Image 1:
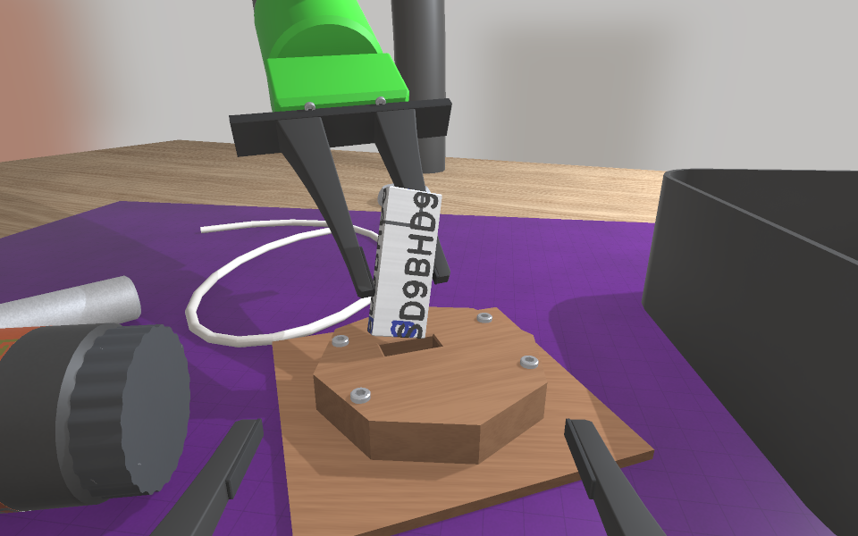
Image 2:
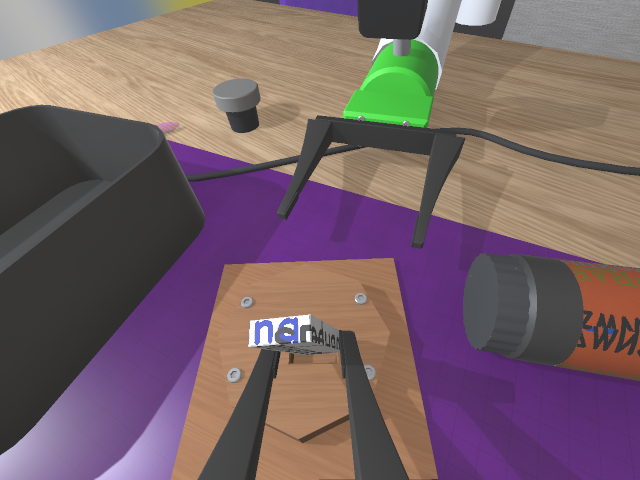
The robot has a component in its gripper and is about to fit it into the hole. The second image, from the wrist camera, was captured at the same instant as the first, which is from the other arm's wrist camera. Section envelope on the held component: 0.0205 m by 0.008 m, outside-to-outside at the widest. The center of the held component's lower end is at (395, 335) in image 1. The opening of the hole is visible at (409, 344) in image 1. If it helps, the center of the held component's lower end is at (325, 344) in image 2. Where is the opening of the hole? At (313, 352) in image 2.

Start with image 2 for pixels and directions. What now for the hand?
Swing the component's back end 15.0° right and 13.4° away from the camera, pivoting on its bottom. Shift the component 6 mm left. Then slide it straight in.

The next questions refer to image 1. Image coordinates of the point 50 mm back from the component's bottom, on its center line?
(411, 203)

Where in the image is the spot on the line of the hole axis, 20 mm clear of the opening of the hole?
(409, 297)

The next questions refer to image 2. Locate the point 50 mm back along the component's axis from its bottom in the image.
(284, 332)

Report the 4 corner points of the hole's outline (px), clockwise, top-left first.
(291, 343), (336, 341), (336, 362), (290, 363)

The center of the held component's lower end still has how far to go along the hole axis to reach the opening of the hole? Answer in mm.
6 mm

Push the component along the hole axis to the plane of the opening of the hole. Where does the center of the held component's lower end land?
(325, 348)

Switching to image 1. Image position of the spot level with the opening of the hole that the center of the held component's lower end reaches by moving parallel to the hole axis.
(396, 348)

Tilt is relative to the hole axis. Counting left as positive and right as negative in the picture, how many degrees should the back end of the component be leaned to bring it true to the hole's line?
7.6°

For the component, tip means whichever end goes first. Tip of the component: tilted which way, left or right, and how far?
7.6° to the left
